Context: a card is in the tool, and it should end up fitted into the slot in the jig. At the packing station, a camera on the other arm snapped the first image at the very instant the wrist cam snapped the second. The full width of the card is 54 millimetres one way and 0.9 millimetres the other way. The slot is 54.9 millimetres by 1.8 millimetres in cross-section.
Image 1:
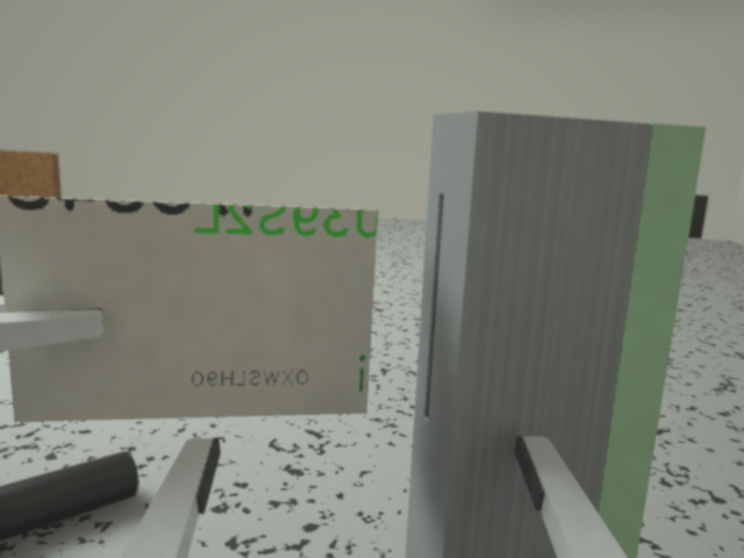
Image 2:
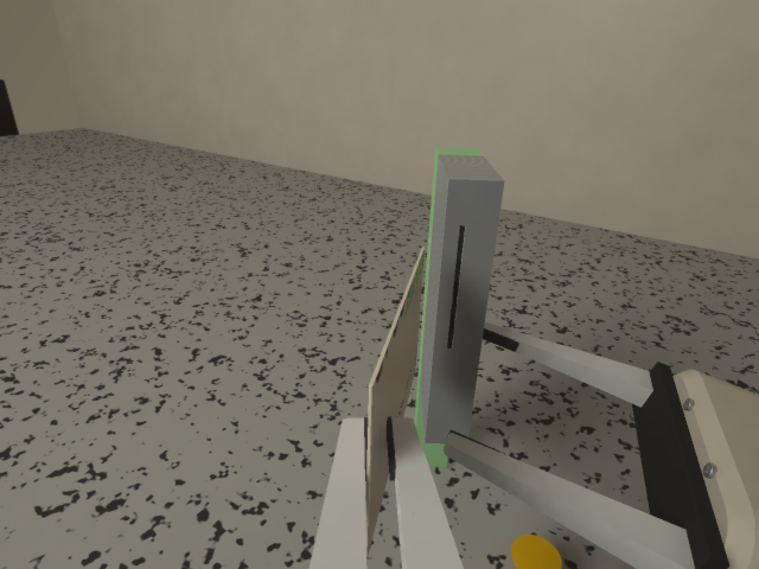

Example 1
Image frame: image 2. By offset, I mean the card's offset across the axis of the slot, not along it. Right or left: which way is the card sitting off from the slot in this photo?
left
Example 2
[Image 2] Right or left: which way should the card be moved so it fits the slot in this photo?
right
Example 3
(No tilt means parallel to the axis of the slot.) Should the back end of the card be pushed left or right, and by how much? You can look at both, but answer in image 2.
Right, 10°
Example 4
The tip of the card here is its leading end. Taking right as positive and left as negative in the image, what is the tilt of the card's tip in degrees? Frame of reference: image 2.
10°
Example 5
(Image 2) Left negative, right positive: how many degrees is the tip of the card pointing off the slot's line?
10°
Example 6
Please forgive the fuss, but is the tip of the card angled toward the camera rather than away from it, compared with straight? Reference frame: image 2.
No
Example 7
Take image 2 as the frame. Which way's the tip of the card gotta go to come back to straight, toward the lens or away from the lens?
Toward
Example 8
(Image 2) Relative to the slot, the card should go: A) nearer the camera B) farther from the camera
A
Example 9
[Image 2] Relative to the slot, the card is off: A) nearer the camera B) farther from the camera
B
